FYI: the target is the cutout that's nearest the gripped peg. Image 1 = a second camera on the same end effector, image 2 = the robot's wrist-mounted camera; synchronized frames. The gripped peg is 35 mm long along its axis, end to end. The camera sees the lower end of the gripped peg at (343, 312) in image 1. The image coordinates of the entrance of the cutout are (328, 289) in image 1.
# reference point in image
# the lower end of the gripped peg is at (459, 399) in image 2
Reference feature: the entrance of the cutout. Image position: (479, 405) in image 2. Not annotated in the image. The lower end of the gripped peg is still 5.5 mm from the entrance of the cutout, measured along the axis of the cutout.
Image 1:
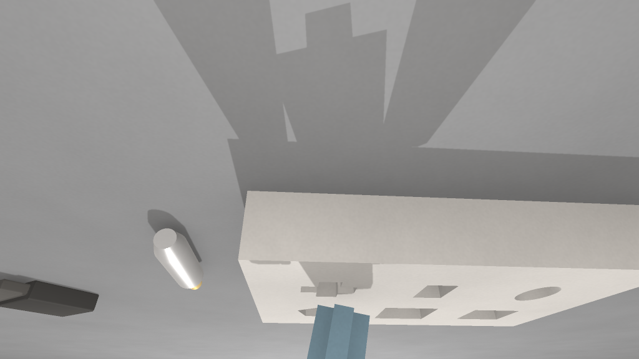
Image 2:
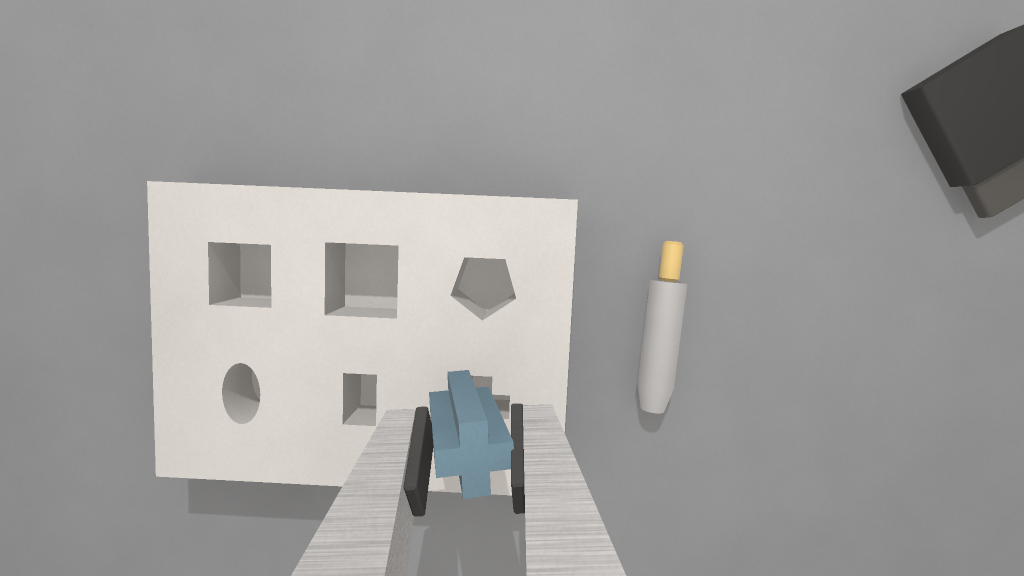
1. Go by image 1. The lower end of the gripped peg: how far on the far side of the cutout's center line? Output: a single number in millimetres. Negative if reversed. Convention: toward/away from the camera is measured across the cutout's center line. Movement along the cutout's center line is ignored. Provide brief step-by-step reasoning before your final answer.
Image 1: leading end at (343, 312), cutout at (328, 289)
Image 2: leading end at (459, 399), cutout at (479, 405)
Let g be the gap along the axis, d the offset away from image 1's camera, and s the offset to the right in image 1
s ≈ 4.2 mm
In image 1 it looks 6.2 mm out along the axis: 0.97 g + 0.25 d - 0.01 s = 6.2
In image 2 it looks -0.3 mm out along the axis: 0.33 g - 0.9 d + 0.3 s = -0.3
Solving: g = 5.5 mm, d = 3.7 mm
Answer: 3.7
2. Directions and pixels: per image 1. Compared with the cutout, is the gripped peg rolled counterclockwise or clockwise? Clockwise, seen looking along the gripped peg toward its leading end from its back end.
counterclockwise
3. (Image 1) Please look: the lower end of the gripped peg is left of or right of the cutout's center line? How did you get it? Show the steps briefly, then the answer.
Leading end at (343, 312), cutout at (328, 289)
Gap along the axis ≈ 5.5 mm
Pushed straight in, it lands at (342, 293)
Its miss has a component of 14.2 px right
Scale that way ≈ 3.4 px/mm
Offset = 14.2 / 3.4 = 4.2 mm
Answer: right
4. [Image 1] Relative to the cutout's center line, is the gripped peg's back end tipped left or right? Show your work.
Leading end at (343, 312)
10 mm back along its center line: (337, 349)
If it were straight, that would be at (344, 350)
The difference has a component of 7.3 px left
At about 3.66 px/mm, that's 7.3 / 3.66 = 2.0 mm
Its back end leans asin(2.0 / 10) = 12° that way, so its leading end points right
Answer: left
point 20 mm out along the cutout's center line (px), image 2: (471, 434)
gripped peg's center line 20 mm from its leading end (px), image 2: (467, 429)
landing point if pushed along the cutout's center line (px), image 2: (462, 393)
